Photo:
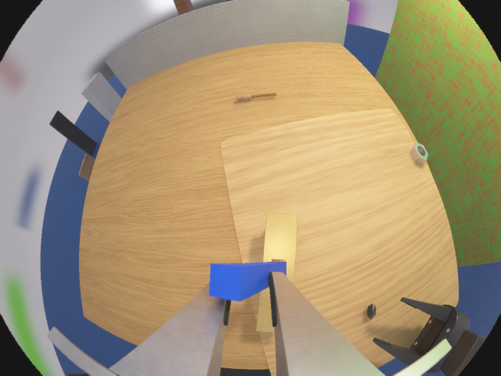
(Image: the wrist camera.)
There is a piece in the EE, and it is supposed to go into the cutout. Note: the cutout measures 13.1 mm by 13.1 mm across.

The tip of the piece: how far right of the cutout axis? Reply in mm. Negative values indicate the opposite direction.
0.3
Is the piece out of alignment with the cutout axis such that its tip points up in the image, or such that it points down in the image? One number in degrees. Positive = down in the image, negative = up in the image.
2
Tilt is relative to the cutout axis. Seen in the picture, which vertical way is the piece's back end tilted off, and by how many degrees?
Up, 2°
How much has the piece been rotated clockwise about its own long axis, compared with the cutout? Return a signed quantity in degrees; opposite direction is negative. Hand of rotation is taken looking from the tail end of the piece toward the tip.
-3
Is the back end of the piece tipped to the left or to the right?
left
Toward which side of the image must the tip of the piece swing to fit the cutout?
Left
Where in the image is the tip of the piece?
[278, 269]
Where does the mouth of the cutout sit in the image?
[278, 265]
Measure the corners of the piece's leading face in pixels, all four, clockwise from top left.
[271, 261], [286, 261], [286, 277], [270, 276]
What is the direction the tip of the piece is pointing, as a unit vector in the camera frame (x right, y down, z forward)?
[0.37, 0.37, 0.85]
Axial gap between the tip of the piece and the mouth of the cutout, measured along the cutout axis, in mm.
Can't tell exactly when looking along the axis: about 30 to 48 mm. A side view would settle it.
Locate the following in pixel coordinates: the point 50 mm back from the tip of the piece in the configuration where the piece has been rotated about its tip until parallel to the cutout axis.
[279, 279]
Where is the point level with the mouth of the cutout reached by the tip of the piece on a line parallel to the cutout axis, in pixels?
[278, 265]
